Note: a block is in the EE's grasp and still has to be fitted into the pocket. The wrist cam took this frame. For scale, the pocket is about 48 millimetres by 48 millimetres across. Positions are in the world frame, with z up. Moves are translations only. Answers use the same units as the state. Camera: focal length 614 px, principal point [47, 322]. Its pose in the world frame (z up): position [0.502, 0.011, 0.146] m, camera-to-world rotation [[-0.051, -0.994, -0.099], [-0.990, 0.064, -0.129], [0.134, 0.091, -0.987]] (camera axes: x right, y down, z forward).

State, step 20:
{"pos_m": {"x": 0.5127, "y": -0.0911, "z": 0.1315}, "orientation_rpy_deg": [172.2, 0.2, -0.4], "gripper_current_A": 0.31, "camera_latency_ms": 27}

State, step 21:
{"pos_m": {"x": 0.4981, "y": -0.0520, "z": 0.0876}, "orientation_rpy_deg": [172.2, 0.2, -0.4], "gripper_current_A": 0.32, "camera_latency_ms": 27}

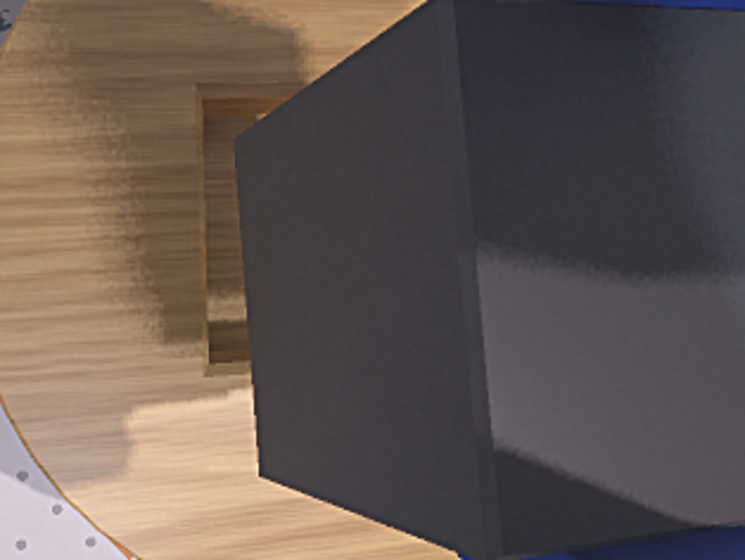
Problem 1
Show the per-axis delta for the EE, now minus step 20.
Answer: {"x": -0.0146, "y": 0.0391, "z": -0.0439}
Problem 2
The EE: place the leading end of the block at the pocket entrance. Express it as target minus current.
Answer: {"x": 0.0113, "y": -0.0074, "z": -0.0250}
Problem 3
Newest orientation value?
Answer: [172.2, 0.2, -0.4]
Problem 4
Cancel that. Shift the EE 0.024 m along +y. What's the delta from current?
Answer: {"x": 0.0000, "y": 0.0240, "z": 0.0000}
